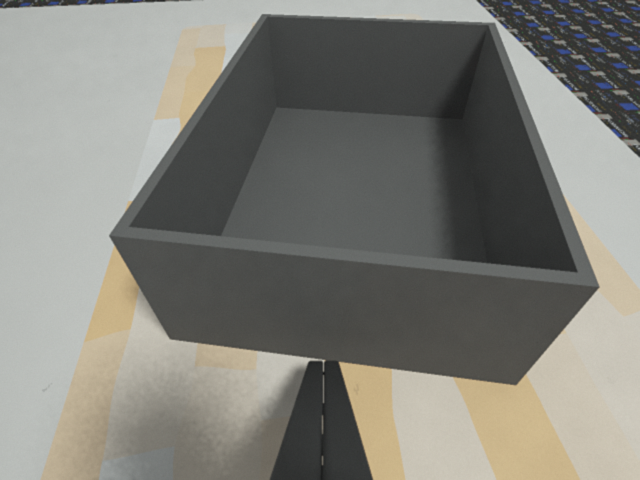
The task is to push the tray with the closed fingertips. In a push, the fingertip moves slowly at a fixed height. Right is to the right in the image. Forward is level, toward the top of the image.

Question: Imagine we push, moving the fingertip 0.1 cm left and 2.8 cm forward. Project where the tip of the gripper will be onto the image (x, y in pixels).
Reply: [320, 295]

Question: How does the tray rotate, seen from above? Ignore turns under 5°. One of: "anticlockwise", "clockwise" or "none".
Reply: none
